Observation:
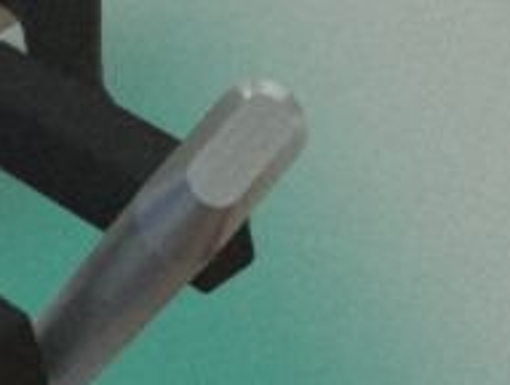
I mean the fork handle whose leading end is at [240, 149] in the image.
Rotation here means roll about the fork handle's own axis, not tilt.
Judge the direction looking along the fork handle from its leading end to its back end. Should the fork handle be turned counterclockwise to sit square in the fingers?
No
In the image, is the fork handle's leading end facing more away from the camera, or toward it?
Toward
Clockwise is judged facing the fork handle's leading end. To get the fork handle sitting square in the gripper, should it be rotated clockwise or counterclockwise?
Clockwise
